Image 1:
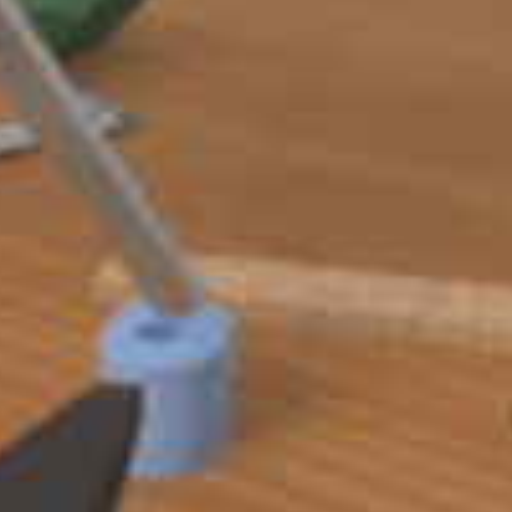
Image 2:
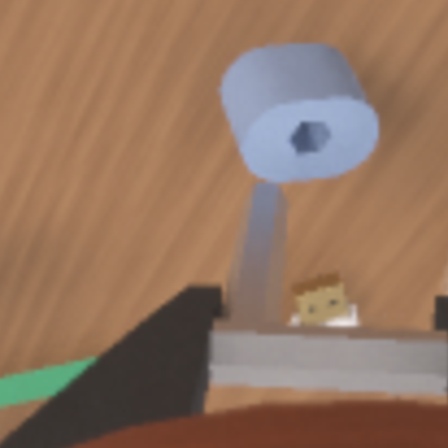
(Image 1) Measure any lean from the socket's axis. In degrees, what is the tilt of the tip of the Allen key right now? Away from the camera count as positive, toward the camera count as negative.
+12°
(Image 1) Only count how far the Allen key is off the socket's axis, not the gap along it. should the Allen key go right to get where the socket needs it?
no
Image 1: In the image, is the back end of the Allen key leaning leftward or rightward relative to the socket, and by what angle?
Leftward, 29°
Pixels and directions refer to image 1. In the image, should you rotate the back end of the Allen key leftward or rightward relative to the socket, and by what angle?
Rightward, 29°
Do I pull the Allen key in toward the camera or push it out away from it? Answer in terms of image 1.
Push it out away from the camera, 12.3 mm.
